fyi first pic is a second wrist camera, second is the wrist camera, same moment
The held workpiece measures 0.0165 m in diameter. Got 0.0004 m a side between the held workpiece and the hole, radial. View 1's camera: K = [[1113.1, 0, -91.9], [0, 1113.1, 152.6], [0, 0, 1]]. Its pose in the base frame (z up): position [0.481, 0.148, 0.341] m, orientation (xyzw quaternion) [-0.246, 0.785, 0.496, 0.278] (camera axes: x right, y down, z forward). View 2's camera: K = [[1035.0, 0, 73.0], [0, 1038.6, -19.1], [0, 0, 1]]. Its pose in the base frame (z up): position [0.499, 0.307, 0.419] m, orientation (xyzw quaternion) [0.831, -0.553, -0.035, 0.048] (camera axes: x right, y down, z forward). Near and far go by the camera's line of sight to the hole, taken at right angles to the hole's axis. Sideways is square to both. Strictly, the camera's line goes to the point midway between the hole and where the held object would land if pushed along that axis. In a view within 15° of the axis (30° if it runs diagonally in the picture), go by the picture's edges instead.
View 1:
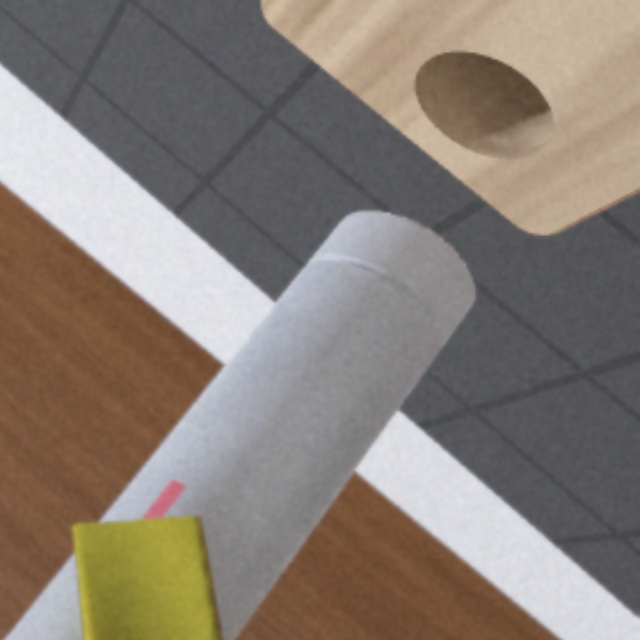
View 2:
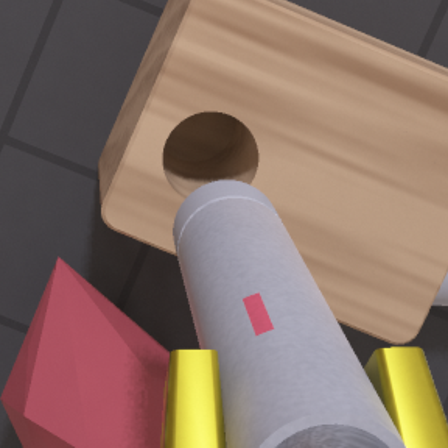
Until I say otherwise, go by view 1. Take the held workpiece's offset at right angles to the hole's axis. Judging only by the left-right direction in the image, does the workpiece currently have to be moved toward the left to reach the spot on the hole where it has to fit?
Yes

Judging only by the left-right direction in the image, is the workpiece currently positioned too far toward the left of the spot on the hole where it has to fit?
No

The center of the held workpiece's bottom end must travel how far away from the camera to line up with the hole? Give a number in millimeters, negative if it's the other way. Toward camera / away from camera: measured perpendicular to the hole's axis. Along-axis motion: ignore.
0

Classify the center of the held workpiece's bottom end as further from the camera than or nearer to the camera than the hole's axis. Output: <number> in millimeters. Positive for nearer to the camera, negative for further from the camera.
0
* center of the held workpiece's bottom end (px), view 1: [408, 258]
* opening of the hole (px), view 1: [481, 106]
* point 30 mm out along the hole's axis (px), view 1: [351, 269]
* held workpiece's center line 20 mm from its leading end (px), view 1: [313, 383]
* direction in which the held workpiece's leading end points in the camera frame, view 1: [0.68, -0.64, 0.36]
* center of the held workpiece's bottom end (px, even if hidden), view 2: [225, 229]
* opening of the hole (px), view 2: [210, 158]
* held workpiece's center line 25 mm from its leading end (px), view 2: [252, 299]
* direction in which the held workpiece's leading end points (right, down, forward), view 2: [0.00, -0.13, 0.99]
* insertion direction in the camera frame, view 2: [0.00, -0.12, 0.99]
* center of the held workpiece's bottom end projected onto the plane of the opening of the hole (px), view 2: [206, 180]
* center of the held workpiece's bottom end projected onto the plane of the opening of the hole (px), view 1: [511, 124]
